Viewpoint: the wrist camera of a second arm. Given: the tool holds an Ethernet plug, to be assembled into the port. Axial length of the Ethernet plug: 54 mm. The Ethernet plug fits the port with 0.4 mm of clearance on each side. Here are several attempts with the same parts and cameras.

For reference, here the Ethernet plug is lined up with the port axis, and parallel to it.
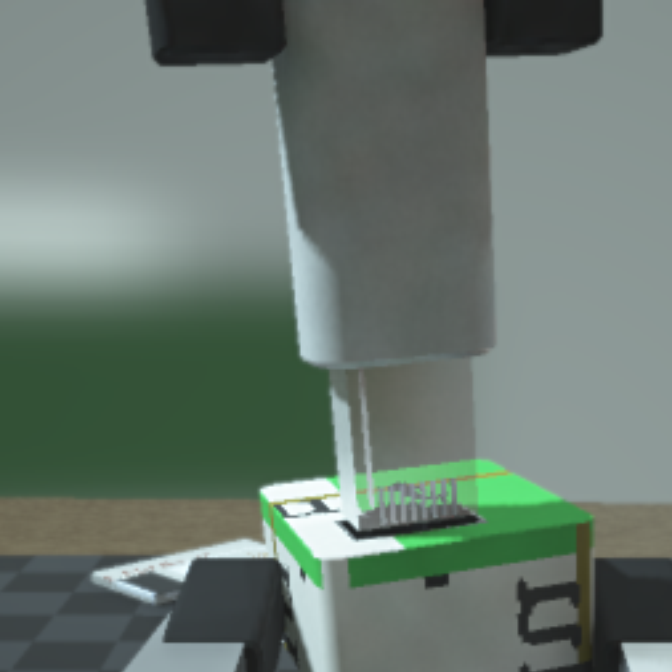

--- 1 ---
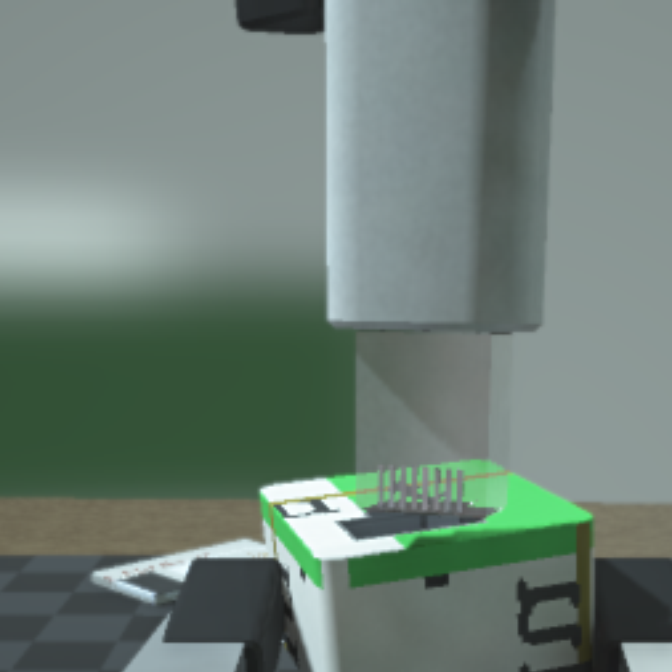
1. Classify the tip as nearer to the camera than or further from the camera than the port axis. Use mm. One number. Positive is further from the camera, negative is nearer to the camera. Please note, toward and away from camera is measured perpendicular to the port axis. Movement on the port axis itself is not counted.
-9.6
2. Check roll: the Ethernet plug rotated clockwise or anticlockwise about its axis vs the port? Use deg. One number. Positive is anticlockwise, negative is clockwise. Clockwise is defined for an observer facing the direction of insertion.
-37
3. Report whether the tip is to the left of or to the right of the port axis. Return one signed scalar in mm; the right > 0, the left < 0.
+2.1
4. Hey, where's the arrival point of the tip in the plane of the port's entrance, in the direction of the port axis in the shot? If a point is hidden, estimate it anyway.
[434, 548]

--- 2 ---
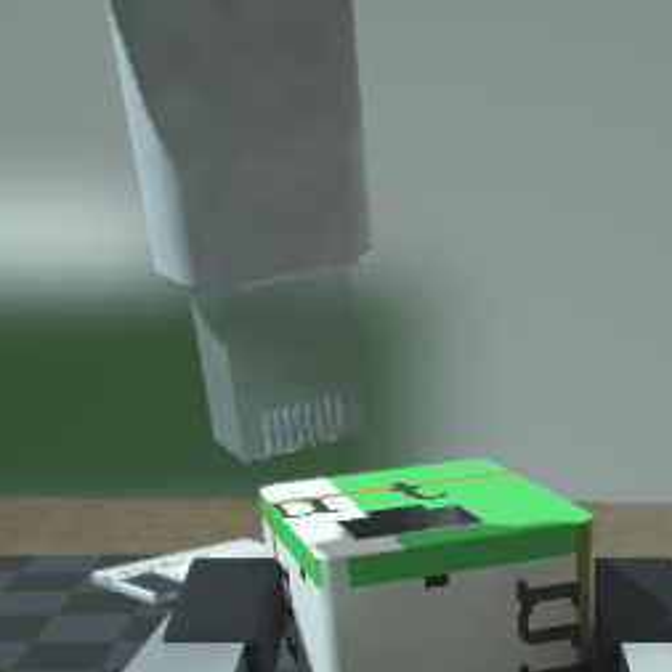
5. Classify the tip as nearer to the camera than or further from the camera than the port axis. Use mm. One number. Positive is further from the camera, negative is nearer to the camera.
-3.3
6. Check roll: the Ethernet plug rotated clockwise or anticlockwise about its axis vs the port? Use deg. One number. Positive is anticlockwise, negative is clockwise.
+13
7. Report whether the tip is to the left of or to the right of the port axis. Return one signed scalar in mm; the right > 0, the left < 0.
-10.3
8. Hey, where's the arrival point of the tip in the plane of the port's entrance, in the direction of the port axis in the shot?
[300, 539]

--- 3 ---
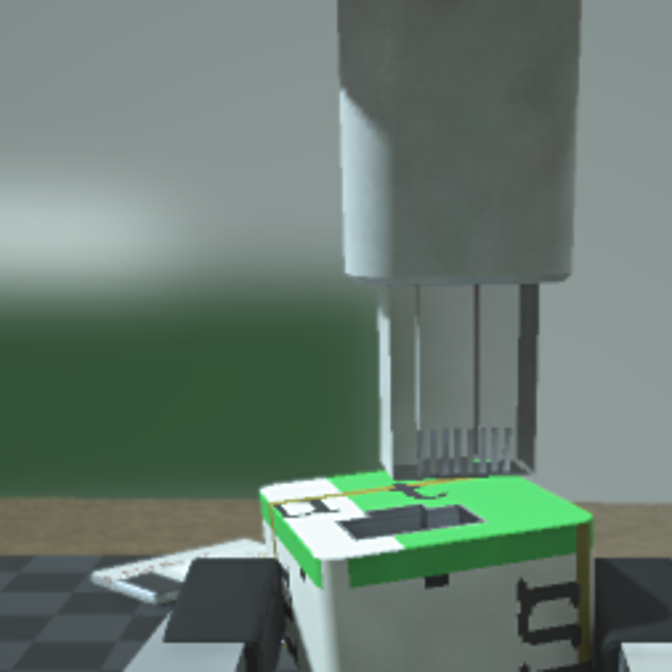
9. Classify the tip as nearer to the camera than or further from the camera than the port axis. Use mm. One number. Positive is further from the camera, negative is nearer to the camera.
-13.0
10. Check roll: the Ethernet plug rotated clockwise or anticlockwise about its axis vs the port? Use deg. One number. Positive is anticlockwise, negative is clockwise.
-9
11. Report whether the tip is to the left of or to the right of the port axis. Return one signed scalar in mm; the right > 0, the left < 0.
+4.4
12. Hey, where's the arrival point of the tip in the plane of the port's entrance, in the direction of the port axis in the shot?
[461, 558]

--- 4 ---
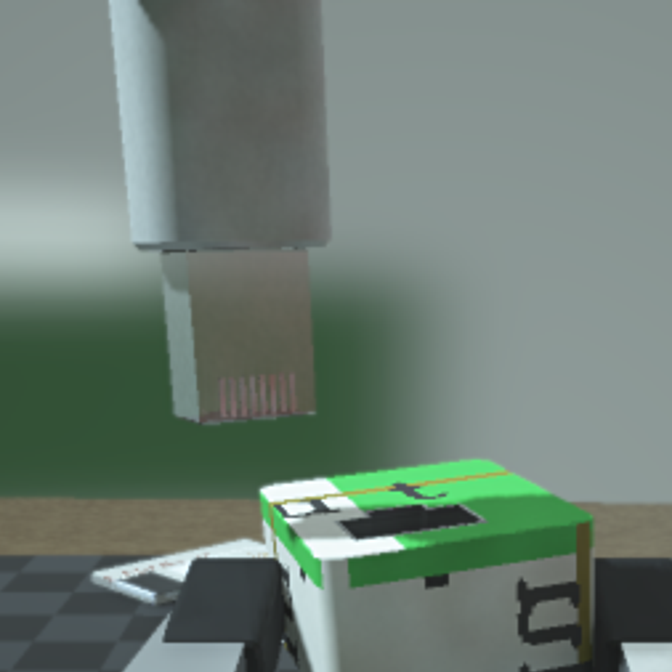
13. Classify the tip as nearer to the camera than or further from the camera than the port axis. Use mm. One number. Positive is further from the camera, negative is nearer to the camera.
+4.5
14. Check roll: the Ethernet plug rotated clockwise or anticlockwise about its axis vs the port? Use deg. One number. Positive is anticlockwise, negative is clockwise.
+14
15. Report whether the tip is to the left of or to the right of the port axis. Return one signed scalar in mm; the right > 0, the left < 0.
-14.6
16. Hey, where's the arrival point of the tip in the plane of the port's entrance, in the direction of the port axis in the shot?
[258, 522]

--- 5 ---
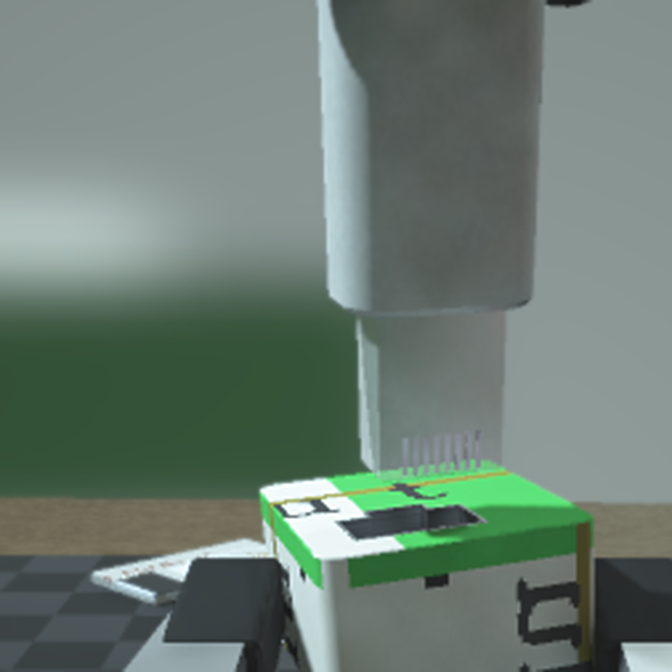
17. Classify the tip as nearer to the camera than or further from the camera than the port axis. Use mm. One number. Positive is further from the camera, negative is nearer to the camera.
-0.4
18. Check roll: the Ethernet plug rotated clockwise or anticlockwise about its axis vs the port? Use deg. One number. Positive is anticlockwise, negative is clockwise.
0
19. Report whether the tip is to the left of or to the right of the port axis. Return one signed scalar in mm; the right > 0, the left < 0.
+2.3
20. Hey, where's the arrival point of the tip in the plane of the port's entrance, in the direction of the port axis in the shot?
[433, 521]

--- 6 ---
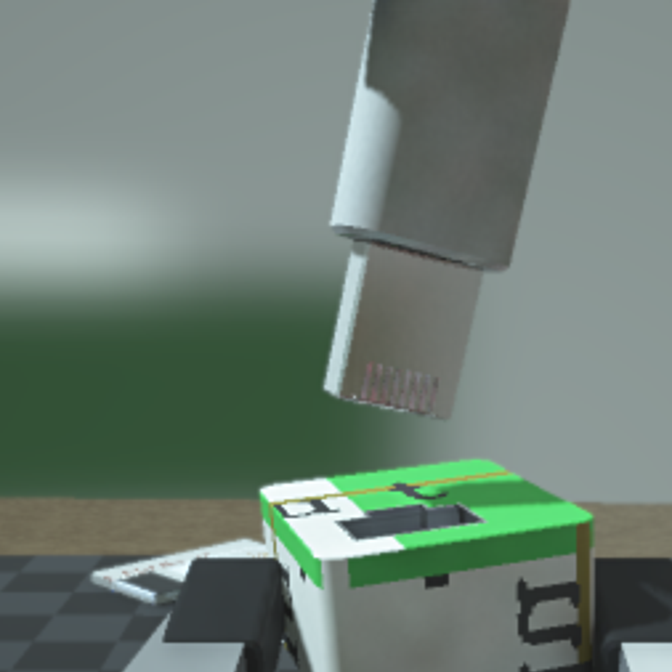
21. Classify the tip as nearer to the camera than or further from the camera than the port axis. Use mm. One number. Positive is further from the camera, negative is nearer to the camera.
+10.2
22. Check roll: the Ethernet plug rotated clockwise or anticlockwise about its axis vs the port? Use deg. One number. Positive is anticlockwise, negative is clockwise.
0
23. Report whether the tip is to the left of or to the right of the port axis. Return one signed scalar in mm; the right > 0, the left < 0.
-1.5
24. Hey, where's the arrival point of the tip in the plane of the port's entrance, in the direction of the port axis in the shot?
[392, 497]

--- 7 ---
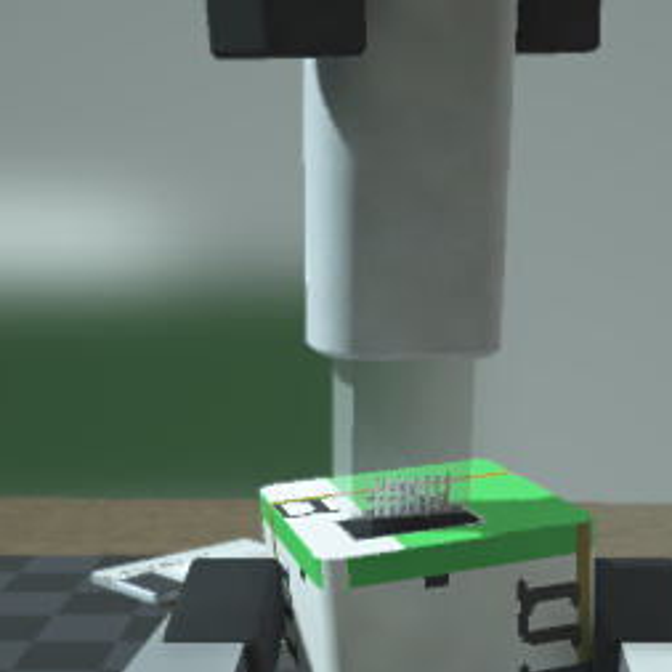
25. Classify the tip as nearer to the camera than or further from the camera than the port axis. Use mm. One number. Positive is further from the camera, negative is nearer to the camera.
+2.2
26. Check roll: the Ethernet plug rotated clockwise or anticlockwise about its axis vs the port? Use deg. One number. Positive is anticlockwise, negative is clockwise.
+2
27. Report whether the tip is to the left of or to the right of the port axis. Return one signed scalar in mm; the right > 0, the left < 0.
-0.8
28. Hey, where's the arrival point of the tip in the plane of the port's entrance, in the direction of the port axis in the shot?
[401, 516]
